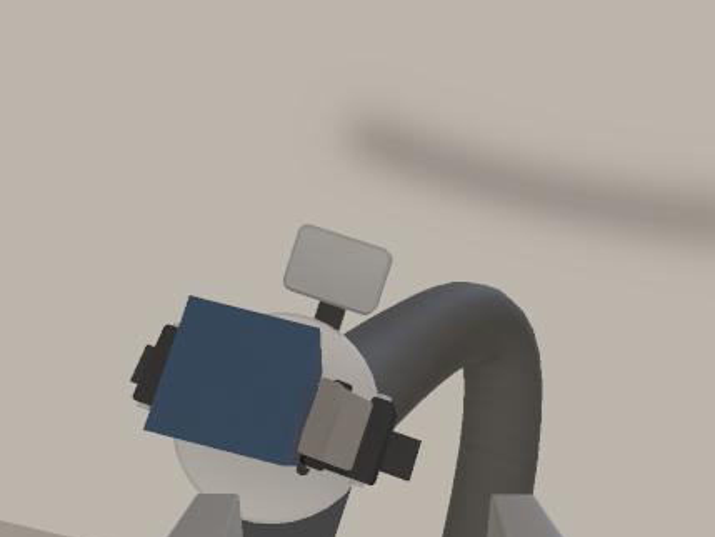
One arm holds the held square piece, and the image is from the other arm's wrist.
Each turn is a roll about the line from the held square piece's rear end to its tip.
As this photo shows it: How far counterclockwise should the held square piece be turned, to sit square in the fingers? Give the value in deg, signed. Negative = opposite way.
-5

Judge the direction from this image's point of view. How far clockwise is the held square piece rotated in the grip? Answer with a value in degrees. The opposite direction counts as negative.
-5

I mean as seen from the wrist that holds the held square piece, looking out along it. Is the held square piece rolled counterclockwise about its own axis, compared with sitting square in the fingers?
No

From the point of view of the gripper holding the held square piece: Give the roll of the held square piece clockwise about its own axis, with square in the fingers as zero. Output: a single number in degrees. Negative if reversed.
+5
